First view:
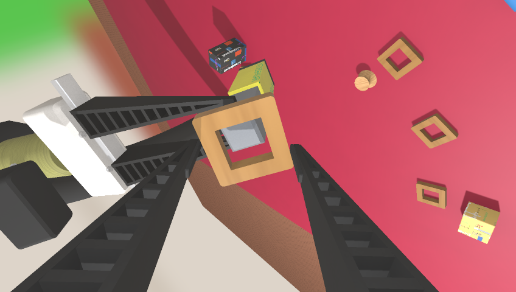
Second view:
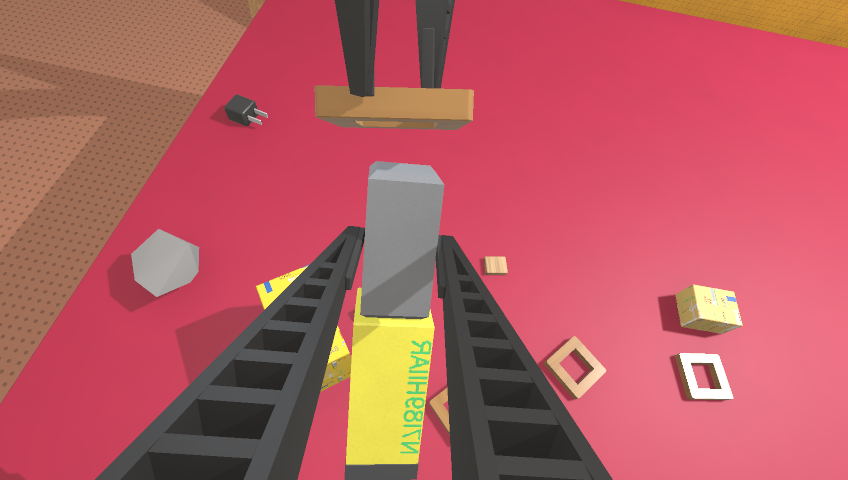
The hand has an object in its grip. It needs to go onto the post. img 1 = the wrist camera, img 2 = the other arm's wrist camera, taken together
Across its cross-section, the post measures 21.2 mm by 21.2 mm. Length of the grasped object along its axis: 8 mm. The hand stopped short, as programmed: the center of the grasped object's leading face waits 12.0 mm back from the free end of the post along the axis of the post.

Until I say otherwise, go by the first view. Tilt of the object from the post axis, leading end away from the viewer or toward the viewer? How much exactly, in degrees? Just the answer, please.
8 degrees away
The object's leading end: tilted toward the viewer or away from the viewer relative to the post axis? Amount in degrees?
8 degrees away
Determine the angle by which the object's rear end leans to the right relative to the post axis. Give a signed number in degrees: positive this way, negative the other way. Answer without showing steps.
4
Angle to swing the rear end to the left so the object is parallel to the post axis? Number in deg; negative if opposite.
4
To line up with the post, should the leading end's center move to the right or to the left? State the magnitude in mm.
3.0 mm left
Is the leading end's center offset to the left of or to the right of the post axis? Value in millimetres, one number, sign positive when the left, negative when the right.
-3.0
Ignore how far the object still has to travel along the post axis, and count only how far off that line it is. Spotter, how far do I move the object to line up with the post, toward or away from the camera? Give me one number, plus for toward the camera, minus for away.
-6.0 mm
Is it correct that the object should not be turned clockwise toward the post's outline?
Yes
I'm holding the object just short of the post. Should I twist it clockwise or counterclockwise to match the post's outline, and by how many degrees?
Counterclockwise, 5 degrees.
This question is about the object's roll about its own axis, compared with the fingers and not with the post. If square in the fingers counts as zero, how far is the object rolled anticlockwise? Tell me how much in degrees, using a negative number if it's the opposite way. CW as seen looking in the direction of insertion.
21
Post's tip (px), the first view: (241, 134)
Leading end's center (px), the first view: (245, 138)
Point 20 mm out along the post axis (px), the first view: (235, 154)
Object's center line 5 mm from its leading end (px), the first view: (245, 142)
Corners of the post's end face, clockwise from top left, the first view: (221, 126), (248, 117), (260, 142), (233, 150)
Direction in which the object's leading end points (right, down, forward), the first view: [-0.02, -0.43, 0.90]
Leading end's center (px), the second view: (397, 124)
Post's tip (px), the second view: (405, 168)
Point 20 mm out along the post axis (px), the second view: (411, 98)
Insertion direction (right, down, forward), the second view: [-0.10, 0.95, 0.30]
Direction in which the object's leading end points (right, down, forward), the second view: [-0.02, 0.98, 0.18]
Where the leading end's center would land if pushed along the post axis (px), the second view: (394, 163)
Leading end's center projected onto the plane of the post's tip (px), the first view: (248, 127)
